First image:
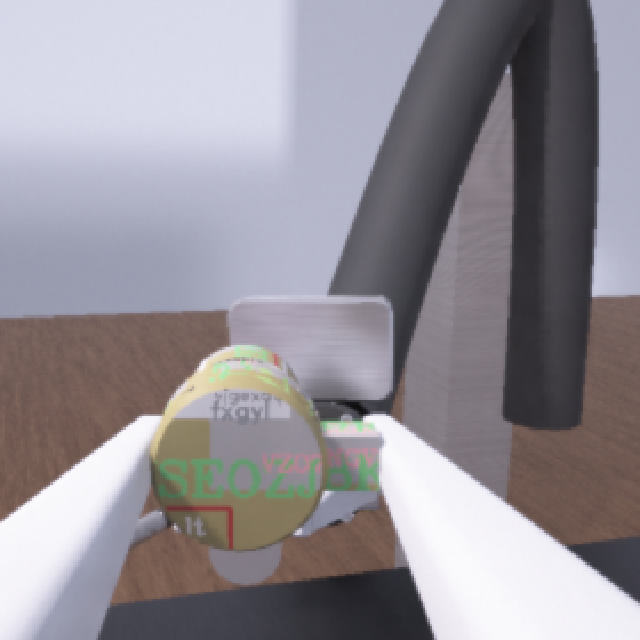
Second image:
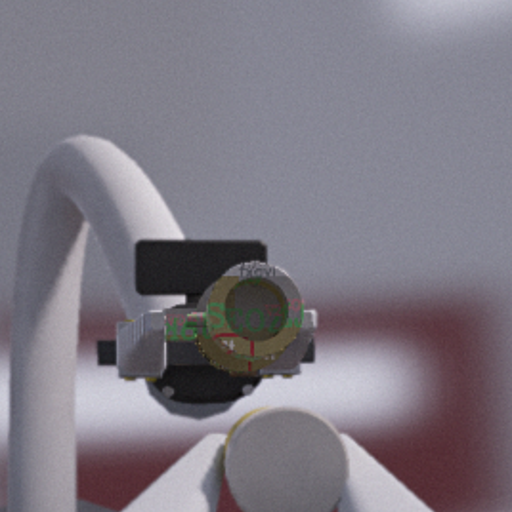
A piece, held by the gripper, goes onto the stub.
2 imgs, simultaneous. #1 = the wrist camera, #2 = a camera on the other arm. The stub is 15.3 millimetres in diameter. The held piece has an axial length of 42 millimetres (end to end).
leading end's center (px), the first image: [244, 401]
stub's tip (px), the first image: [244, 550]
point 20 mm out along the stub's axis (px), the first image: [237, 594]
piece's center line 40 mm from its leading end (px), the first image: [238, 464]
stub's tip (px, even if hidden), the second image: [262, 448]
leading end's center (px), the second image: [256, 309]
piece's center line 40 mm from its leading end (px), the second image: [240, 326]
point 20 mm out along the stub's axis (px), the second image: [256, 443]
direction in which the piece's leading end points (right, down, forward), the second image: [0.15, -0.07, -0.99]
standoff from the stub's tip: 3.7 mm
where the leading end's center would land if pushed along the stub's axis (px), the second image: [257, 307]
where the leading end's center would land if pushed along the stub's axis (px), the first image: [245, 397]

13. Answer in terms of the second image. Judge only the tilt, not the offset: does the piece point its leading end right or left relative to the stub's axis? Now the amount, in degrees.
right, 3°

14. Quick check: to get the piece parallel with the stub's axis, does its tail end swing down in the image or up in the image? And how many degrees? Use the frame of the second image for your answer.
0°

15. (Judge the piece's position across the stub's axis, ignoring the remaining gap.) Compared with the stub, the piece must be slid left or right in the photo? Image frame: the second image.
Right

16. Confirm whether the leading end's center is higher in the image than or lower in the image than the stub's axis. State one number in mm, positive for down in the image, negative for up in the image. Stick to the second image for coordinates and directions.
-33.0

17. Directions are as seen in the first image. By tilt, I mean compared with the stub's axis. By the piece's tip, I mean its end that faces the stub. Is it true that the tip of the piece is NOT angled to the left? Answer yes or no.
no

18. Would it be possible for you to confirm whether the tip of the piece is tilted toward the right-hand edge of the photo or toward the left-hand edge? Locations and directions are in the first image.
It is tilted toward the left-hand edge.
